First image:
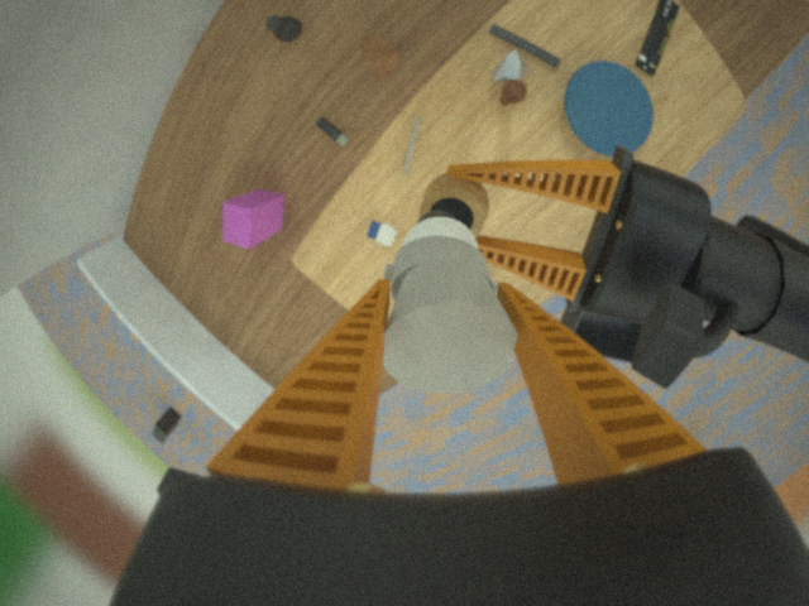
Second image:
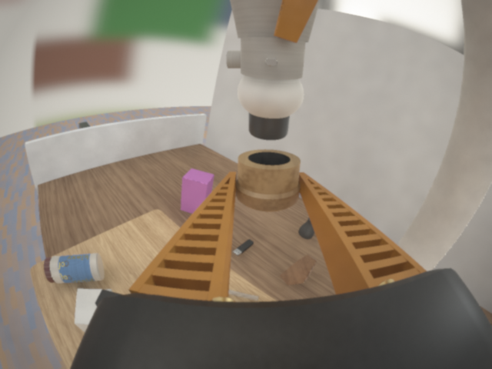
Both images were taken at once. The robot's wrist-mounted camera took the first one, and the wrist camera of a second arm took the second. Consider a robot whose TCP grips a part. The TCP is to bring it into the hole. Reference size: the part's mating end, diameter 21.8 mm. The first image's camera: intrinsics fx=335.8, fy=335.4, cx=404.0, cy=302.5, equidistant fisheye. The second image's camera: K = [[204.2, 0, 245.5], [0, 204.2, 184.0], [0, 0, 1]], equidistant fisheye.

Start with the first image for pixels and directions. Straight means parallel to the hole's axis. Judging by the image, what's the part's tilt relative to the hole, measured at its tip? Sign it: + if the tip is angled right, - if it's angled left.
-13°
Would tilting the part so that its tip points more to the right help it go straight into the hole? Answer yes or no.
yes
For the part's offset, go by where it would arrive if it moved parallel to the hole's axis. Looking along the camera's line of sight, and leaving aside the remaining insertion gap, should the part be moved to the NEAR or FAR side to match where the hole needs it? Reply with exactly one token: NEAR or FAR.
NEAR
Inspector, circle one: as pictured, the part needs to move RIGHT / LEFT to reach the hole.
Right
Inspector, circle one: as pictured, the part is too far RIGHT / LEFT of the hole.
Left
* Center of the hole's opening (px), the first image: (451, 217)
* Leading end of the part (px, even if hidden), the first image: (437, 229)
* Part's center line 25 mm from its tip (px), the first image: (440, 257)
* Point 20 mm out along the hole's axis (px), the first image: (445, 236)
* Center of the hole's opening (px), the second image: (269, 157)
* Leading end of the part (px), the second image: (268, 131)
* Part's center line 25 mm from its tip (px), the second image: (270, 88)
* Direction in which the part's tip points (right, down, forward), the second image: [-0.01, 0.77, 0.64]
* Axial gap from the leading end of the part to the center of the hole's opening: 13.6 mm
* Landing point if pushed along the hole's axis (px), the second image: (267, 155)
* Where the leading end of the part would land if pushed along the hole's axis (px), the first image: (441, 217)
